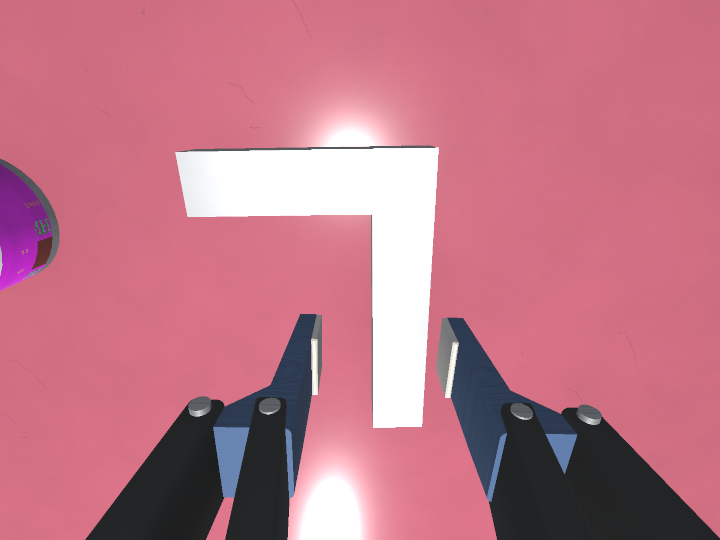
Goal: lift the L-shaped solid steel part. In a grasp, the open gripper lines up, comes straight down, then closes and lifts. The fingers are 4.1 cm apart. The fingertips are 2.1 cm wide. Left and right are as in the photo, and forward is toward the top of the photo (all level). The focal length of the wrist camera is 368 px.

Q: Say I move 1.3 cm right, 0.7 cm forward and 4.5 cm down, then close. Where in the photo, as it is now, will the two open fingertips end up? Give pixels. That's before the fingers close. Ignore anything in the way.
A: (359, 274) and (448, 277)

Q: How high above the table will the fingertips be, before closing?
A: 2.8 cm

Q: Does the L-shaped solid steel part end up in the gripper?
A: No.

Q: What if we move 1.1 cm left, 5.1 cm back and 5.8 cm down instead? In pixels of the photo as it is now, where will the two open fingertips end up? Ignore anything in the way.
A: (315, 363) and (389, 365)

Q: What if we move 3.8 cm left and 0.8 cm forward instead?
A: (211, 320) and (331, 323)

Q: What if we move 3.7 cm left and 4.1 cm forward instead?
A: (198, 225) and (331, 229)
